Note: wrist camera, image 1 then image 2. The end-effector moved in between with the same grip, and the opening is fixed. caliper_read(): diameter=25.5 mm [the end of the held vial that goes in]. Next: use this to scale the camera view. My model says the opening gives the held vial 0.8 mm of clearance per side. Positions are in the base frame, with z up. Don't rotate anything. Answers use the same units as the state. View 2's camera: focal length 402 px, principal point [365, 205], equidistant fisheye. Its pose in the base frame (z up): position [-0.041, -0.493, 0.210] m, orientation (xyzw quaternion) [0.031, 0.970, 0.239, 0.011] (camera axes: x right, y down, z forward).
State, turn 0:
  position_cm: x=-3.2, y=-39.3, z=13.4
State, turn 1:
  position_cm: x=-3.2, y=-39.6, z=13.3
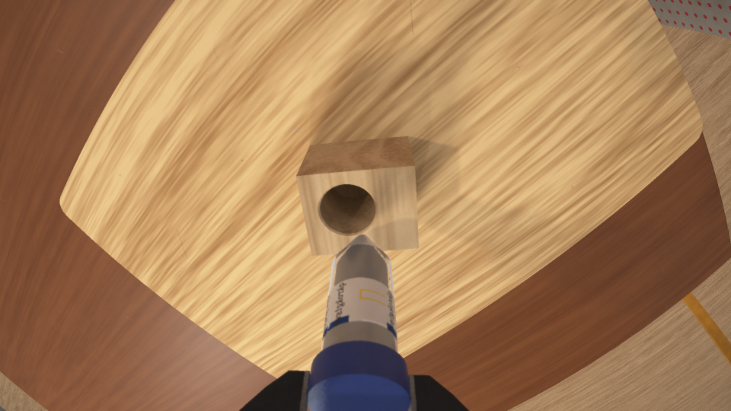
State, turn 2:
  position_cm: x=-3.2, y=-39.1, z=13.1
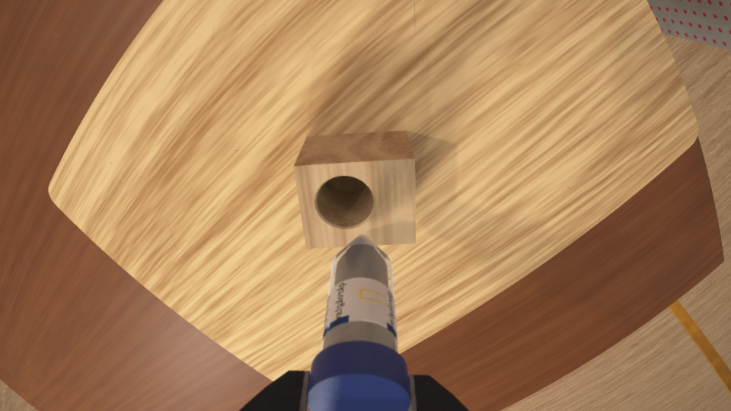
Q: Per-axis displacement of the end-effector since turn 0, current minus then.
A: x=0.0, y=0.2, z=-0.3
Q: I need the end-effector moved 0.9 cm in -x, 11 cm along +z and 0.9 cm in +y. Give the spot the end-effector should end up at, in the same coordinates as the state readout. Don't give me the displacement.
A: x=-4.1, y=-38.2, z=24.1
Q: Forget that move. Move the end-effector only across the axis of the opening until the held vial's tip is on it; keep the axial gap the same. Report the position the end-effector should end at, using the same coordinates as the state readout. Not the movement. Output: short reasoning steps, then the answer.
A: Now at x=-3.2, y=-39.1, z=13.1
Move by x=0.7, y=-1.6, z=0.0
x: -3.2 + 0.7 = -2.5
y: -39.1 - 1.6 = -40.7
z: 13.1 + 0.0 = 13.1
Final answer: x=-2.5, y=-40.7, z=13.1
